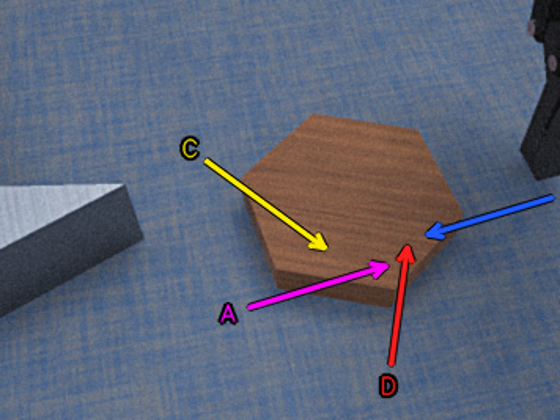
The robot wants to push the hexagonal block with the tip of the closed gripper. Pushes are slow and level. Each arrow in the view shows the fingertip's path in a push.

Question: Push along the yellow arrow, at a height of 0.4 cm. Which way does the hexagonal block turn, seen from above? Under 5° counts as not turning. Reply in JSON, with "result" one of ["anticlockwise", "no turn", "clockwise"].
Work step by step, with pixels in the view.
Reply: The push goes from [206, 161] to [324, 247].
In the view, it goes mostly right.
The center of mass is at [349, 206].
The push's line passes below the center of mass.
Pushing right, below the center of mass, turns it counterclockwise.
Answer: {"result": "anticlockwise"}
